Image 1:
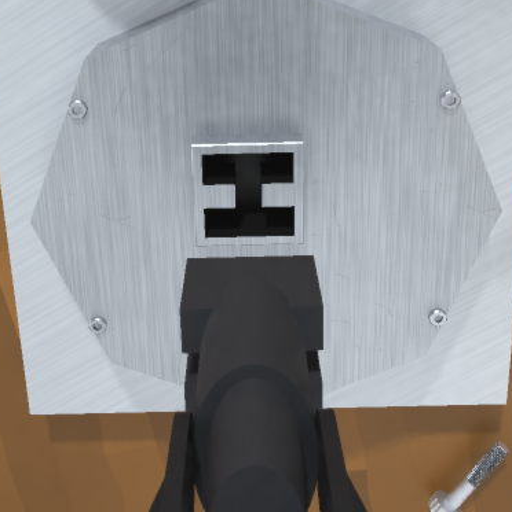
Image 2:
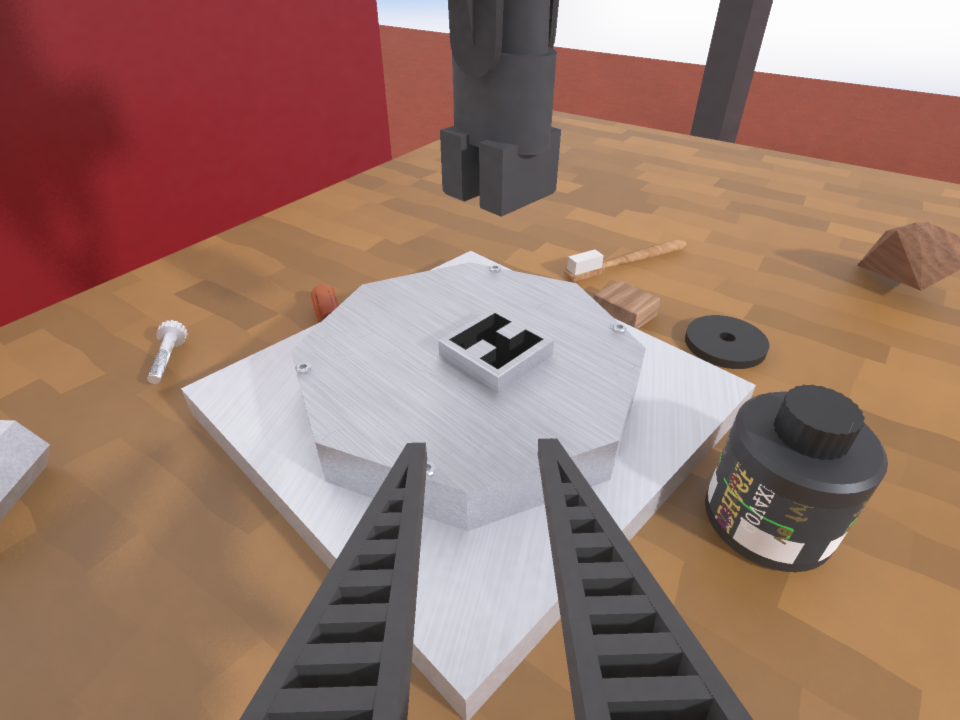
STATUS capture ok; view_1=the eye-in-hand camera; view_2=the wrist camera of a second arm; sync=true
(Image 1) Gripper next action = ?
It's lined up and straight, so slide it straight in.
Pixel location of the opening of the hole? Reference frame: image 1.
[248, 195]
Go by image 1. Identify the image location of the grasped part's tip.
[251, 308]
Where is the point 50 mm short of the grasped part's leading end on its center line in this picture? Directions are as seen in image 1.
[255, 477]
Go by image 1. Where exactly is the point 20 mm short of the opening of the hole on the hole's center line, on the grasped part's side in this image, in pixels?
[249, 224]
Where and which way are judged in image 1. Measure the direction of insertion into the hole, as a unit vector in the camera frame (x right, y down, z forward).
[0.00, -0.28, 0.96]
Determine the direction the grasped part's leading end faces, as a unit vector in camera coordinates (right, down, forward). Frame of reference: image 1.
[0.00, -0.28, 0.96]
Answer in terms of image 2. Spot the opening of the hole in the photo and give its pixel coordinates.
[496, 339]
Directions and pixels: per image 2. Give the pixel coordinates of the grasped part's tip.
[499, 193]
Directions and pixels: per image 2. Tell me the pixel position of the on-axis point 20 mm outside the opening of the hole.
[497, 299]
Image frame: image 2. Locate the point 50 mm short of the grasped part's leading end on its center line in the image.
[502, 31]
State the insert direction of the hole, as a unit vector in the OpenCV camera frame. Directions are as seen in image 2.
[0.00, 0.78, 0.62]
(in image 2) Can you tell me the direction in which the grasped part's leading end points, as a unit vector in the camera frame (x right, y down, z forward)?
[0.00, 0.78, 0.62]
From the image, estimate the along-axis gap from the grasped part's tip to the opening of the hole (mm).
63.6 mm
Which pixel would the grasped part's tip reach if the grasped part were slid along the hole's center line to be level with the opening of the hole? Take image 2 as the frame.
[496, 339]
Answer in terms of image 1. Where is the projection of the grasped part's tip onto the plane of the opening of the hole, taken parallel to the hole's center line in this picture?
[248, 195]
